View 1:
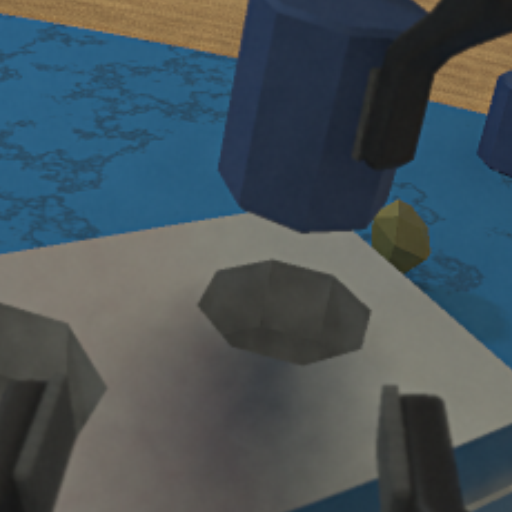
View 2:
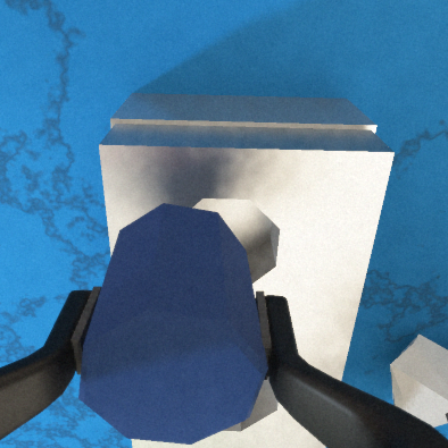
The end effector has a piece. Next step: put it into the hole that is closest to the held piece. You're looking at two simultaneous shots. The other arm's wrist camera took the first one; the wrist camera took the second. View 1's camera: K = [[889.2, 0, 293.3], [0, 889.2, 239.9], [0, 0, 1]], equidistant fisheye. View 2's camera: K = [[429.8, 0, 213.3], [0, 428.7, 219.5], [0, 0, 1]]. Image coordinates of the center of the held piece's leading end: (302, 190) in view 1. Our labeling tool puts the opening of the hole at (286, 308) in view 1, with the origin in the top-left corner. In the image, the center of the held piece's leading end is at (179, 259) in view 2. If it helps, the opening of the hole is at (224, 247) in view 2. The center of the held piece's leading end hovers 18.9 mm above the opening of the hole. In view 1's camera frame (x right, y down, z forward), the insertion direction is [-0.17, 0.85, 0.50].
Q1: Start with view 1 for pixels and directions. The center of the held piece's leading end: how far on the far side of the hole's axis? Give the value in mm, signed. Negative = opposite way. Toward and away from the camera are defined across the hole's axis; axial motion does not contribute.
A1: 14.2
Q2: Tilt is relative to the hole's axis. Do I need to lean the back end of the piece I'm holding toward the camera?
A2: No.
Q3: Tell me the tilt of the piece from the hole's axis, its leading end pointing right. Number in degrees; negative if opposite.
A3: -2
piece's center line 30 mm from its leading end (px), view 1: (334, 52)
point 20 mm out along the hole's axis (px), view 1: (303, 220)
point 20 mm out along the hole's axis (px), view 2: (225, 287)
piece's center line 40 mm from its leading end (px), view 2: (172, 385)
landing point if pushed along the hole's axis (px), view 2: (185, 224)
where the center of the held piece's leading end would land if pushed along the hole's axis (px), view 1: (286, 269)
